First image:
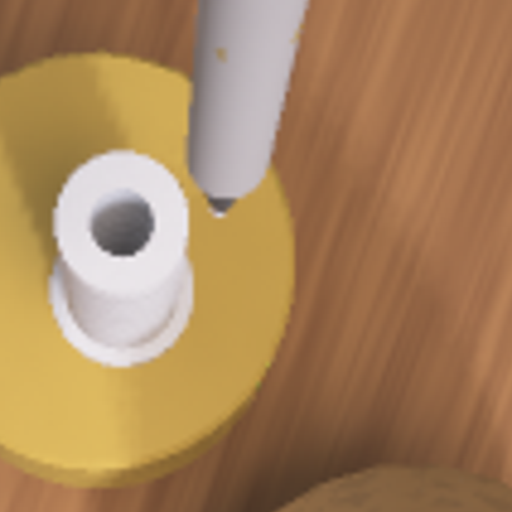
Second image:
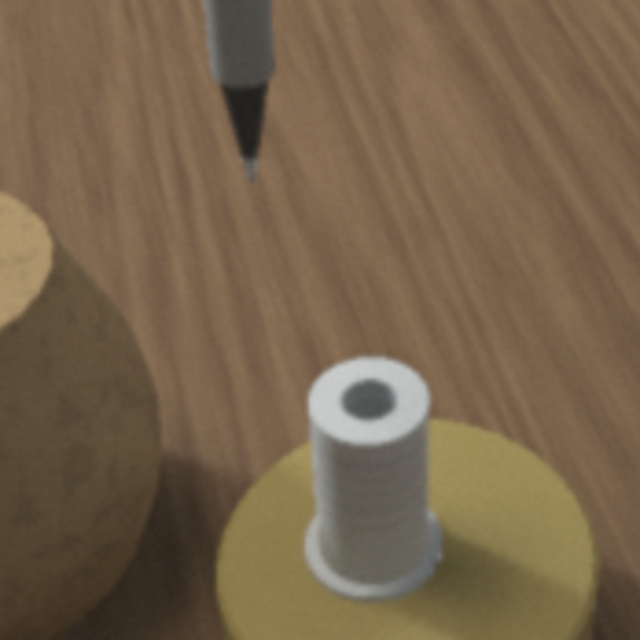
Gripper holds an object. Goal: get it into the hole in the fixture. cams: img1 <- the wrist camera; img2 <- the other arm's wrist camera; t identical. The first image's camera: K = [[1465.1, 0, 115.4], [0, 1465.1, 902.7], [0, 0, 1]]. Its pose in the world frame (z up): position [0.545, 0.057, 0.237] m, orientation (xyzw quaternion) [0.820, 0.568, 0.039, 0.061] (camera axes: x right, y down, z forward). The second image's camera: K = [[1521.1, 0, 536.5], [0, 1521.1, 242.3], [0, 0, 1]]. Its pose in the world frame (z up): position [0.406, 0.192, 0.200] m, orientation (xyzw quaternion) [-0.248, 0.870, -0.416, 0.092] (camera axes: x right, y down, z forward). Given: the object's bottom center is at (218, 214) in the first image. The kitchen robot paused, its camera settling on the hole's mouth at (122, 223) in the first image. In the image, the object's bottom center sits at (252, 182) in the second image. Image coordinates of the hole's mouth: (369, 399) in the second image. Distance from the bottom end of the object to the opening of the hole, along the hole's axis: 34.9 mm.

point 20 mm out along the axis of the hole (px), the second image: (365, 288)
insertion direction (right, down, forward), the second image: [-0.05, 0.77, 0.64]
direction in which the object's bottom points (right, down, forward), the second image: [-0.06, 0.77, 0.63]
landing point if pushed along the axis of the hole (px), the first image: (199, 307)
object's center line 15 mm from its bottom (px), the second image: (243, 77)
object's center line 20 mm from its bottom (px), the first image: (230, 137)
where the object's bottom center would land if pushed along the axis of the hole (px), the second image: (271, 387)
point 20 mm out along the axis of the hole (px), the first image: (121, 163)
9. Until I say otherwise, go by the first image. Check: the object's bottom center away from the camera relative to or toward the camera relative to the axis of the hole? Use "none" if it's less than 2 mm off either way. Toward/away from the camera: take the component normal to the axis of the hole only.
toward
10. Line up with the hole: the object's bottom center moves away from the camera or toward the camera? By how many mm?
9 mm away
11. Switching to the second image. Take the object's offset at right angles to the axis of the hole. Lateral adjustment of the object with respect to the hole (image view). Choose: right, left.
Right
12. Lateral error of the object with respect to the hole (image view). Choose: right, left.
Left
